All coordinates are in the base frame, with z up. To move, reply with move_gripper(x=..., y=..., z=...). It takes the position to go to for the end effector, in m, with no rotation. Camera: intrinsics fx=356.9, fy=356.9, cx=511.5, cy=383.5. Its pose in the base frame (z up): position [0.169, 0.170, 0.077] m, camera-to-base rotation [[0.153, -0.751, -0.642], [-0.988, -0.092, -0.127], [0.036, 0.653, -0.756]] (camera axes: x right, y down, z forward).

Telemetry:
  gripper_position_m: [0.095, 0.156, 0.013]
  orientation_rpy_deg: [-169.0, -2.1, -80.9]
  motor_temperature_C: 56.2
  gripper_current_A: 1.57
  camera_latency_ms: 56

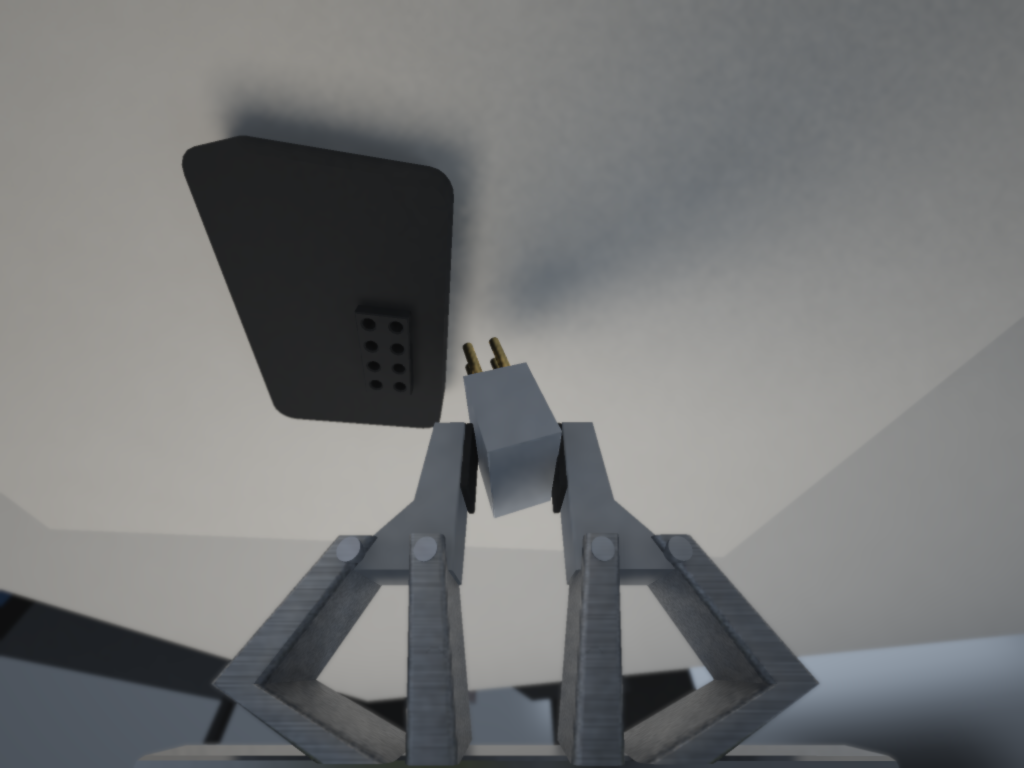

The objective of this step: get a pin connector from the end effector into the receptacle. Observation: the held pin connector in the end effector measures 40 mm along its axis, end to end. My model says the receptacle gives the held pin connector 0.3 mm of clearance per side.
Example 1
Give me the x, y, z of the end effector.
[0.095, 0.156, 0.013]
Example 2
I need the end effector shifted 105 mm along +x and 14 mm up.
move_gripper(x=0.200, y=0.156, z=0.027)
